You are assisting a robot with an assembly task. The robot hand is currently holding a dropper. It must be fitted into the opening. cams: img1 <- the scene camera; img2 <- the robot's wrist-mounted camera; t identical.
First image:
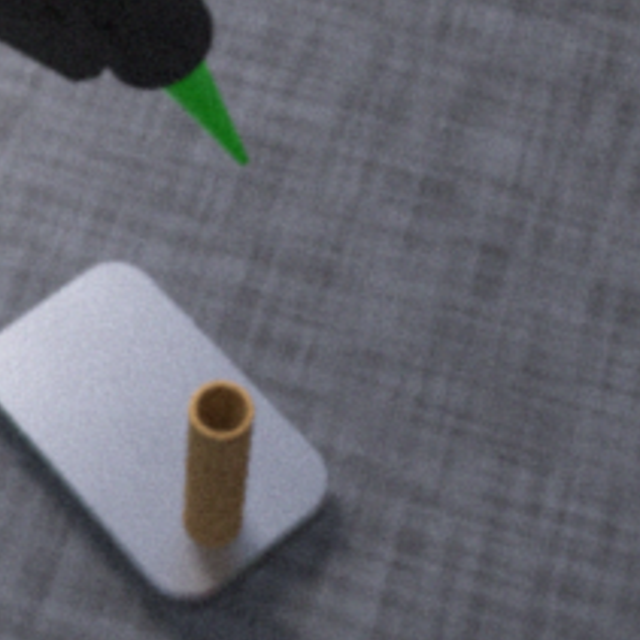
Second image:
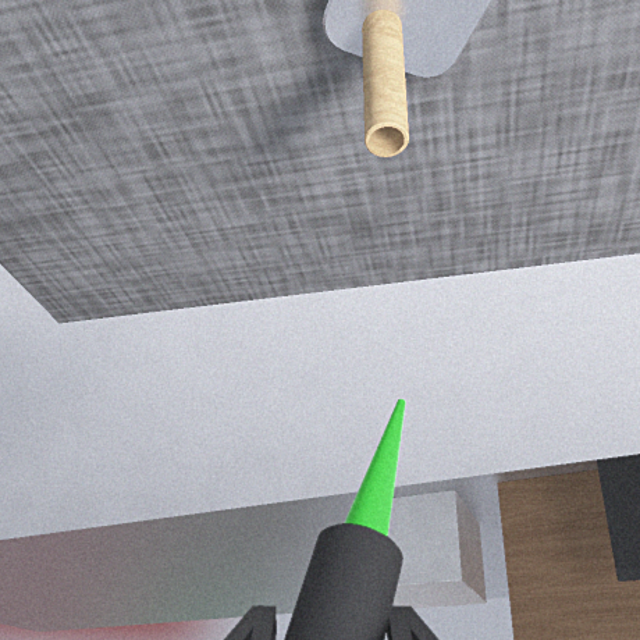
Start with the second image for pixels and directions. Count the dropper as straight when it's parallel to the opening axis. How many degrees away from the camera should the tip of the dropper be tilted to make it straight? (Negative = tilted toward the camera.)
-17°
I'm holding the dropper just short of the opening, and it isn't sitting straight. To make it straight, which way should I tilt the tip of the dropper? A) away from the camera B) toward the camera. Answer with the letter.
B
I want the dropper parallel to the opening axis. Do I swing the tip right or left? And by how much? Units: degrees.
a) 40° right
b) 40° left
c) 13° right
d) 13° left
d
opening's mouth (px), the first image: x=221, y=409
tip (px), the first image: x=243, y=160
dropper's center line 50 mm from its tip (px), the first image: x=137, y=8
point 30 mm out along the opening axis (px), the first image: x=228, y=331
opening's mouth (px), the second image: x=386, y=140
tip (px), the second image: x=401, y=401
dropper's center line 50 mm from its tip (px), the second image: x=348, y=591
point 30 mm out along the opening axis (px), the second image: x=390, y=222
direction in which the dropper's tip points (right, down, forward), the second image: [0.26, -0.73, 0.64]
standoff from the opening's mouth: 84 mm
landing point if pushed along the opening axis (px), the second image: x=389, y=140
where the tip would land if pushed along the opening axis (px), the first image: x=222, y=405
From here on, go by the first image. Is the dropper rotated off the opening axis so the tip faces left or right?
right
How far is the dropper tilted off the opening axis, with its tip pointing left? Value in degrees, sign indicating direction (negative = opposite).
-20
